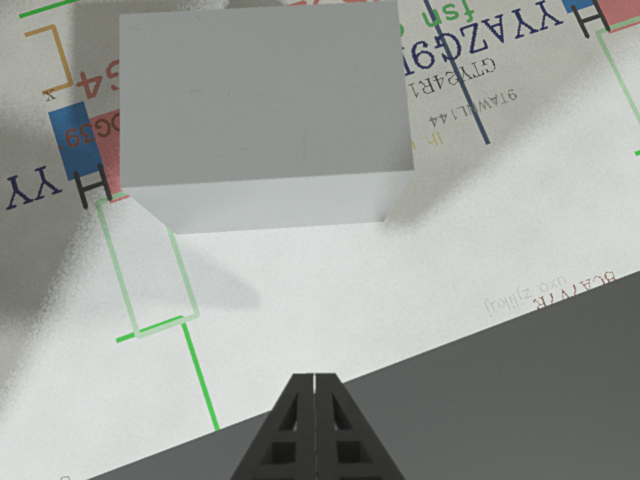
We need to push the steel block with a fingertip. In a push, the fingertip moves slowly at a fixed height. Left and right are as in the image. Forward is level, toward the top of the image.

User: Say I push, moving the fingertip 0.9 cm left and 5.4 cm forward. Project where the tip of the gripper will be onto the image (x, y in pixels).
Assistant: [275, 153]

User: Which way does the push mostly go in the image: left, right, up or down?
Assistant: up

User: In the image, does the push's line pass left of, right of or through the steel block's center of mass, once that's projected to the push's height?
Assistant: Through it

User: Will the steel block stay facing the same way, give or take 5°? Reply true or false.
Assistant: true
